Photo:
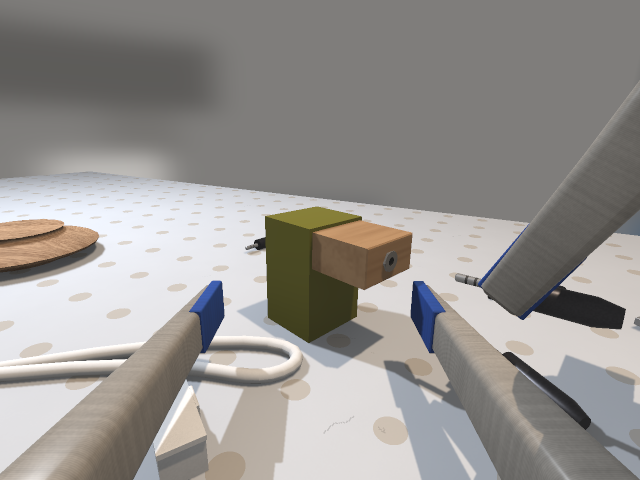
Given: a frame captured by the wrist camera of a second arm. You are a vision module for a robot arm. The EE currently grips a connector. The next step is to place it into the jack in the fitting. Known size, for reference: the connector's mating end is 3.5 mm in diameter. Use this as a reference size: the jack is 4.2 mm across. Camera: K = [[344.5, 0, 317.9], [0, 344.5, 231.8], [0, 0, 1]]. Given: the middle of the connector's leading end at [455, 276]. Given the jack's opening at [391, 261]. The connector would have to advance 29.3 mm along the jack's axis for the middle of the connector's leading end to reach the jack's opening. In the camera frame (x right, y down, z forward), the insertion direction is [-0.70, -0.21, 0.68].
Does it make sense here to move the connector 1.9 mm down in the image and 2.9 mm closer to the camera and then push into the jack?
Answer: Not yet. Tilt the connector's tail end 2.8° down in the image, pivoting on its tip. Then make that move, and guide it straight in.
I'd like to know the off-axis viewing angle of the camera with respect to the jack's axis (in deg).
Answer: 59.9°
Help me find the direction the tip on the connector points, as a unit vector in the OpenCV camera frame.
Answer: [-0.74, -0.17, 0.66]
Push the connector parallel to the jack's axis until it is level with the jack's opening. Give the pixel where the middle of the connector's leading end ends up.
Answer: [395, 258]
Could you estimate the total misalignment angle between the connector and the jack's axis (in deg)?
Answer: 3.3°
